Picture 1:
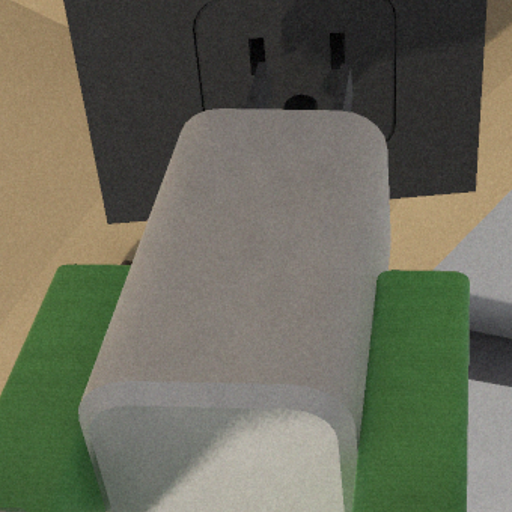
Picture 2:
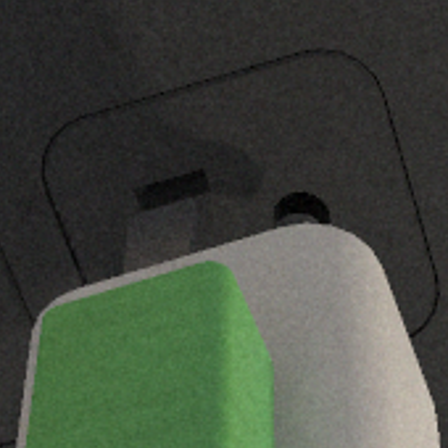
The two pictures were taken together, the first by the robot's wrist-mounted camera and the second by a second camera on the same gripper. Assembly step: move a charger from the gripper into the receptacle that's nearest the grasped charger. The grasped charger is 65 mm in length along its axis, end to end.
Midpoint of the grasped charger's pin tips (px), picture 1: (308, 104)
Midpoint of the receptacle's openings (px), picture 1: (299, 79)
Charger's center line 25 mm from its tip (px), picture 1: (283, 217)
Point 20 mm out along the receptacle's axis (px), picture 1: (304, 162)
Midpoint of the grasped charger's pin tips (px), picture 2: (238, 249)
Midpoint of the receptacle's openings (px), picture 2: (243, 235)
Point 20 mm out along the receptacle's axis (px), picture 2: (230, 330)
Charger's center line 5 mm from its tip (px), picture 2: (238, 281)
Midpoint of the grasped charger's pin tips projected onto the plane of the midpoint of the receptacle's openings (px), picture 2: (242, 223)
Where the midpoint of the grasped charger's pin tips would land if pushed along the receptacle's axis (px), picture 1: (307, 80)
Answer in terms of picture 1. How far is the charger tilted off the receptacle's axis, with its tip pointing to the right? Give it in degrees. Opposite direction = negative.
10
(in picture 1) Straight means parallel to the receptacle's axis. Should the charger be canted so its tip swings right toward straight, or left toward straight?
Left
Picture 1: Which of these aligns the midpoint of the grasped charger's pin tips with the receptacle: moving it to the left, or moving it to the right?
Left
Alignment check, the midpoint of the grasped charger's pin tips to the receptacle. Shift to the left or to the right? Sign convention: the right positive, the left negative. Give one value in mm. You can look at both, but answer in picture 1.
-1
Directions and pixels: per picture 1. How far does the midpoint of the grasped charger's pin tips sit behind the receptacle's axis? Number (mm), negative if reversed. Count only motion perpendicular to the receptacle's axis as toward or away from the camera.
0
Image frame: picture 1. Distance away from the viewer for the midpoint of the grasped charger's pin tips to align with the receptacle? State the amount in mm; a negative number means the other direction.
0
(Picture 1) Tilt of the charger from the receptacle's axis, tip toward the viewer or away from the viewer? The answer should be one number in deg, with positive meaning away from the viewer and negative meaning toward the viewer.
0
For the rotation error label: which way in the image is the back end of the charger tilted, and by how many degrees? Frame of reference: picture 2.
Right, 4°
